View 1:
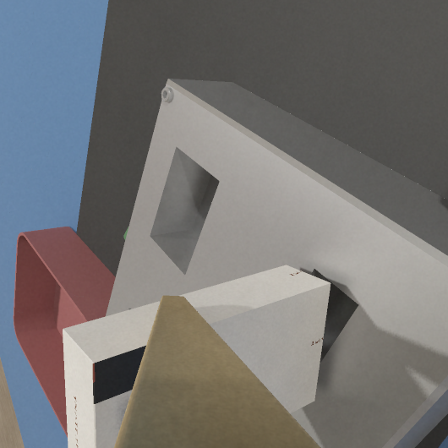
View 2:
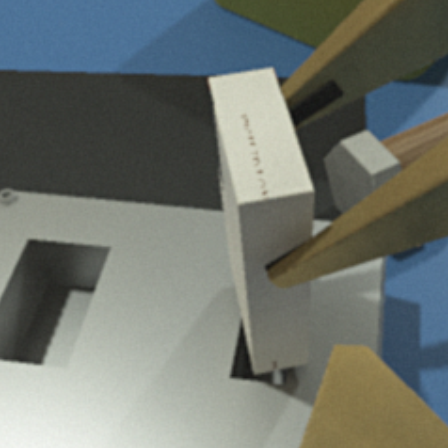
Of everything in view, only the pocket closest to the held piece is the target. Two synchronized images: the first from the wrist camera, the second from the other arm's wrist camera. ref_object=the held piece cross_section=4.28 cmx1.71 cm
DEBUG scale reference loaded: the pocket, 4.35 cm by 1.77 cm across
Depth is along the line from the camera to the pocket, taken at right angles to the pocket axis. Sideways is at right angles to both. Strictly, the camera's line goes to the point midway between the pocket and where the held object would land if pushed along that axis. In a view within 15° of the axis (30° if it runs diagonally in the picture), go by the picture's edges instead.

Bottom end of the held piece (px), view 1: [300, 332]
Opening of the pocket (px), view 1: [306, 333]
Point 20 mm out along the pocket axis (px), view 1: [266, 348]
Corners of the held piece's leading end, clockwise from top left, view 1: [286, 264], [331, 282], [315, 400], [275, 373]
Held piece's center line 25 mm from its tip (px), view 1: [246, 354]
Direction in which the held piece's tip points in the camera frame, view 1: [0.86, -0.15, 0.49]
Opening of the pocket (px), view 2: [267, 323]
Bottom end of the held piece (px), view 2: [267, 311]
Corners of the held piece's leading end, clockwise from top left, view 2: [230, 264], [278, 255], [307, 363], [254, 374]
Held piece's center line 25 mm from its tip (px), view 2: [264, 268]
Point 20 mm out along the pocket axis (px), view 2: [265, 288]
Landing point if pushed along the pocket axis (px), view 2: [267, 318]
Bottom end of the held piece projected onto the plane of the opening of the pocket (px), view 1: [308, 329]
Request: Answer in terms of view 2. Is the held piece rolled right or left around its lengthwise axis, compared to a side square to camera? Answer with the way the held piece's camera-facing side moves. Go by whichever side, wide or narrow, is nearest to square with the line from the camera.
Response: Right
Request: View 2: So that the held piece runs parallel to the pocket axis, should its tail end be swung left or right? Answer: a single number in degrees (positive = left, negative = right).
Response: -1
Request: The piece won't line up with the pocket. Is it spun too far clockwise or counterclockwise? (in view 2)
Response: It's spun 20° too far counterclockwise.
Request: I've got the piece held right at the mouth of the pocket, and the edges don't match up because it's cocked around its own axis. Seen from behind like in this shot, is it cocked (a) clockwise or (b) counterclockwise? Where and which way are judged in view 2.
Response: b
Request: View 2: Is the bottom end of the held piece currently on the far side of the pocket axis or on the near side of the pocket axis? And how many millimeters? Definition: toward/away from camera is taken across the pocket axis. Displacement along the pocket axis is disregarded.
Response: 1.8 mm to the far side
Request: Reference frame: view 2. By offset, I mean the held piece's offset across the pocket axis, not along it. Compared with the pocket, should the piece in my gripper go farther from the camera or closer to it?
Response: It should go closer to the camera.
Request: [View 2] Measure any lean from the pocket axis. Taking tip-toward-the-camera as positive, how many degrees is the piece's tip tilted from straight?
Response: -2 degrees
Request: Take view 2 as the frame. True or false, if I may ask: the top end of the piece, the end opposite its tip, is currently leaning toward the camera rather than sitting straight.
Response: True
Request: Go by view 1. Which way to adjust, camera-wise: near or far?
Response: Far.
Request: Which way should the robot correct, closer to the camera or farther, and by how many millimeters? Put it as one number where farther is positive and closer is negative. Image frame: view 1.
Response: +1.5 mm
